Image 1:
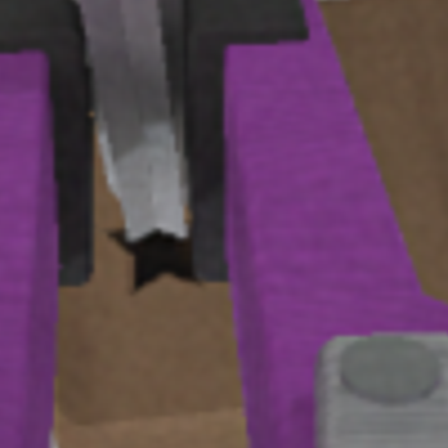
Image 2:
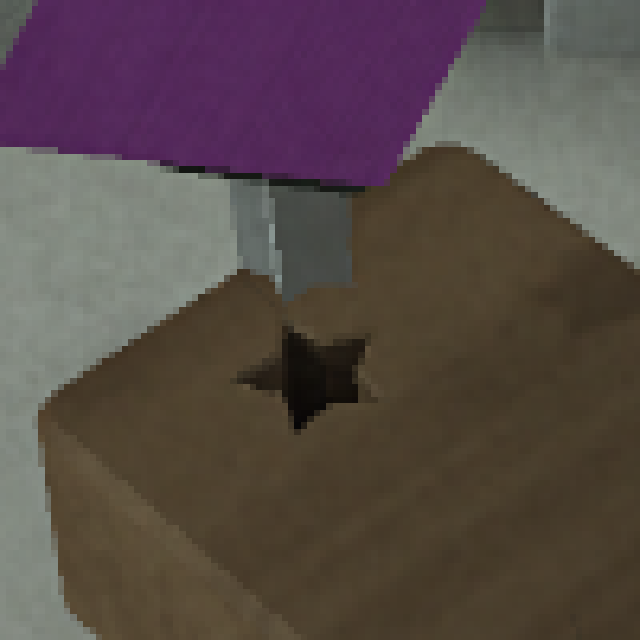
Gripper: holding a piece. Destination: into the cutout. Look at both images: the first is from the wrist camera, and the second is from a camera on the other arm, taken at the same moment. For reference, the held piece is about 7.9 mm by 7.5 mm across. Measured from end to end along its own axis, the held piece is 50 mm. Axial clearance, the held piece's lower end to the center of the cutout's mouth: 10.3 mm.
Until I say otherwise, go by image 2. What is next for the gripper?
Twist the piece 4° counterclockwise, as seen from its upper end. Then guide it straight in.
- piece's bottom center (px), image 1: (156, 202)
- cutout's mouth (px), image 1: (161, 242)
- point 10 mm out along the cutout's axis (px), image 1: (159, 202)
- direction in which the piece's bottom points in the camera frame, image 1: [0.08, 0.50, 0.86]
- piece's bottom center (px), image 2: (302, 262)
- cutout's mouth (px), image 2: (314, 371)
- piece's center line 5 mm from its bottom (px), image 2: (295, 207)
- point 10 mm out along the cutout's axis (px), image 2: (305, 267)
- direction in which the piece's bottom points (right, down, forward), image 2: [0.10, 0.79, 0.60]
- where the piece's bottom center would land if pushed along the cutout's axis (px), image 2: (311, 369)
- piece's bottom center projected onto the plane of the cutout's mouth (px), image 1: (158, 242)
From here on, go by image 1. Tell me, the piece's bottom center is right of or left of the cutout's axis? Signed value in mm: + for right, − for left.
0
